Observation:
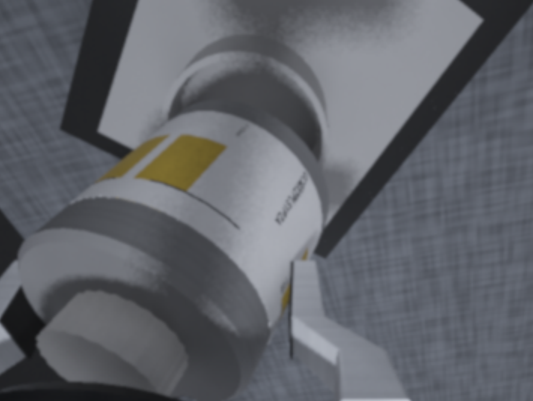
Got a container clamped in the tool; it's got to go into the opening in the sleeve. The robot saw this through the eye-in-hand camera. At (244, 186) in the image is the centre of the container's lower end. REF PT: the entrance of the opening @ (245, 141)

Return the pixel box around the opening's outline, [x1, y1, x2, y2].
[167, 59, 321, 206]
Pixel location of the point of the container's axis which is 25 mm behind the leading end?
(212, 228)
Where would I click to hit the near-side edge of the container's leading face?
(260, 111)
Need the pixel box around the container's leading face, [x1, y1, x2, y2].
[168, 104, 325, 250]
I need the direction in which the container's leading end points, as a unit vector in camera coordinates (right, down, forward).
[0.31, -0.66, 0.68]
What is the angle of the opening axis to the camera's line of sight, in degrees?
25
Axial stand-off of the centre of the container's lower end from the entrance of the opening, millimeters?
39.9 mm
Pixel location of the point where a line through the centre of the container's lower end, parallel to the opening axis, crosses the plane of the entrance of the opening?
(255, 139)
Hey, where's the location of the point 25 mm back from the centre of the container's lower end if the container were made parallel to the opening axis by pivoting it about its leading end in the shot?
(235, 225)
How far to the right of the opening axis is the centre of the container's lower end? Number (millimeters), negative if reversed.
+4.0
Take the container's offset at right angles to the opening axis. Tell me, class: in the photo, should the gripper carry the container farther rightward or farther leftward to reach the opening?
It should carry it farther leftward.
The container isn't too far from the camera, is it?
No, it isn't.
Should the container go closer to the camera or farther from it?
Farther
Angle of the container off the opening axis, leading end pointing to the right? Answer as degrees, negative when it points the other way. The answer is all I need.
+16
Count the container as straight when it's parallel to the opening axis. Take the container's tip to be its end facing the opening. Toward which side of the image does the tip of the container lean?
Right
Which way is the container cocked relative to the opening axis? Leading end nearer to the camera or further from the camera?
nearer
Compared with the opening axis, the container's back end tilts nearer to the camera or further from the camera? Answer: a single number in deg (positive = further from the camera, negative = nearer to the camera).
+10
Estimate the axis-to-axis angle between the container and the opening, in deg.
18
